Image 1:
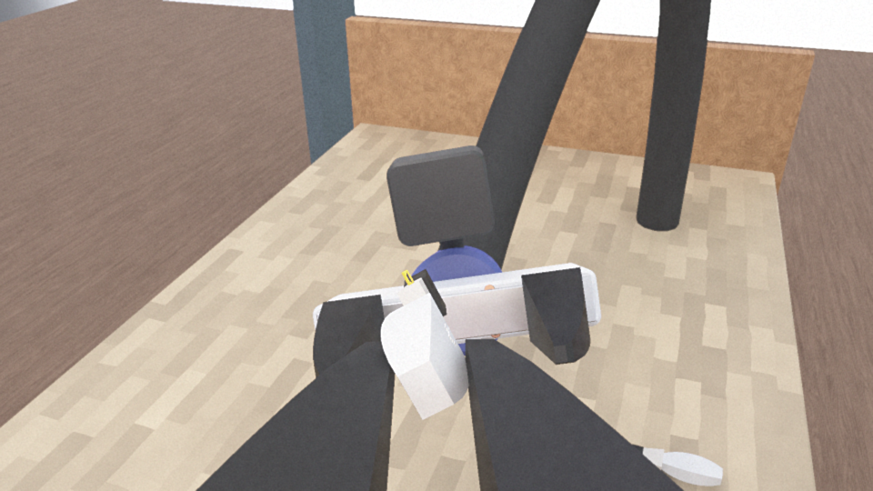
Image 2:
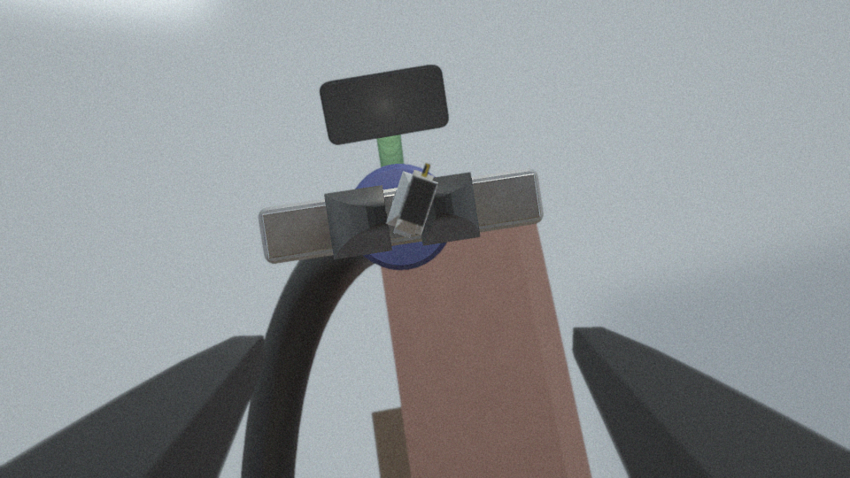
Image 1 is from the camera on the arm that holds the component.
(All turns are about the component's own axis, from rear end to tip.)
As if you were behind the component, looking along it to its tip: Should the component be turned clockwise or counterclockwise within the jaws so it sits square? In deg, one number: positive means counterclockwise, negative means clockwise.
-27
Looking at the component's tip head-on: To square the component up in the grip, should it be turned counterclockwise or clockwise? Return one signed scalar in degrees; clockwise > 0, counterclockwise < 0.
-27
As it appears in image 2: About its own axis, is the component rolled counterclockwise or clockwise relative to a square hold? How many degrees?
Clockwise, 27°
